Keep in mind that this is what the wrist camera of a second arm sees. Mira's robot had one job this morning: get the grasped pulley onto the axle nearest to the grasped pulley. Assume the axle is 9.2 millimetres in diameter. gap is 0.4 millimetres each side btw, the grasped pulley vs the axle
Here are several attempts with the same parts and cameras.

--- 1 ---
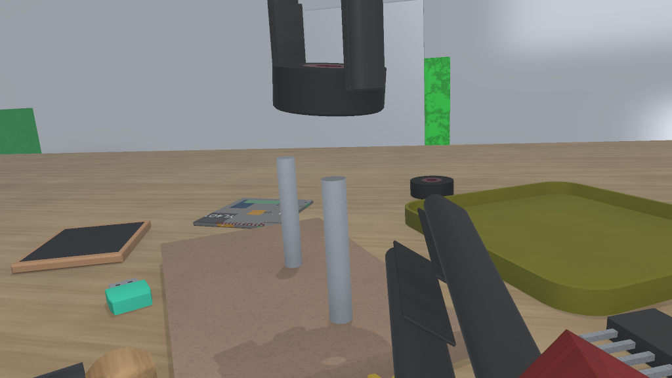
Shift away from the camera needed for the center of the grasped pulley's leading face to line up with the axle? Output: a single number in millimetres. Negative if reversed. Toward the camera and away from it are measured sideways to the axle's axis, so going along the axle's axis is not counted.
2
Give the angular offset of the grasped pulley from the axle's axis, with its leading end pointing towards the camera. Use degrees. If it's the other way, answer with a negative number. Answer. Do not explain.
-6
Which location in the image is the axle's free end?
(333, 178)
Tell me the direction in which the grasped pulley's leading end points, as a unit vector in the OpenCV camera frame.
[-0.03, 0.95, 0.32]
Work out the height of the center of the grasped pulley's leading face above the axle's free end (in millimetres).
26 mm

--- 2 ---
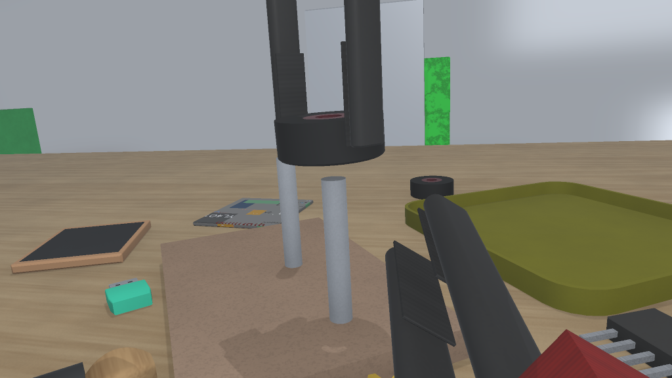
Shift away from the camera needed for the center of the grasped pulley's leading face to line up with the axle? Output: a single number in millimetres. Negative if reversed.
0
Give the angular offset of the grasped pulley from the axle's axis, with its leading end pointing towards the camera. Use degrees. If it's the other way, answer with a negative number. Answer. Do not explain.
-2
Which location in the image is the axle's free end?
(333, 178)
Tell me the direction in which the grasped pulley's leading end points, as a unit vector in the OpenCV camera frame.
[0.07, 0.96, 0.25]
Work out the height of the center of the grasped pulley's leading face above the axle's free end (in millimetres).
9 mm

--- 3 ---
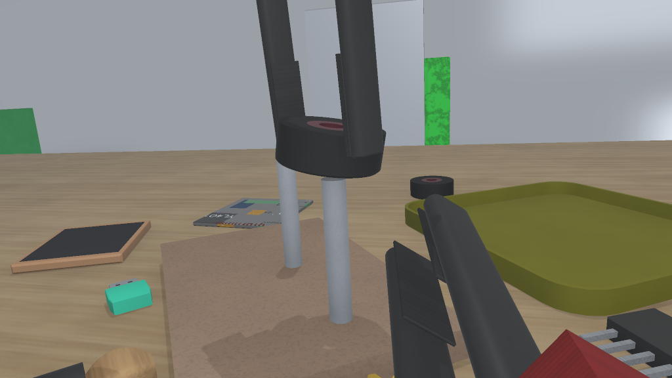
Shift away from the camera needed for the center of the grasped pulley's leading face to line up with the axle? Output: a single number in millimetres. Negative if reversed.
-1
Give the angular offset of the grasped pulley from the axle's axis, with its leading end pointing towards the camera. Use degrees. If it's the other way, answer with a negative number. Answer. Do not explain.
-4
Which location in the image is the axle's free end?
(333, 178)
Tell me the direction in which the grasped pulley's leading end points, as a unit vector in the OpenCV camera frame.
[-0.12, 0.95, 0.29]
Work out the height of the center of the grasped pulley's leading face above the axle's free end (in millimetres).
6 mm
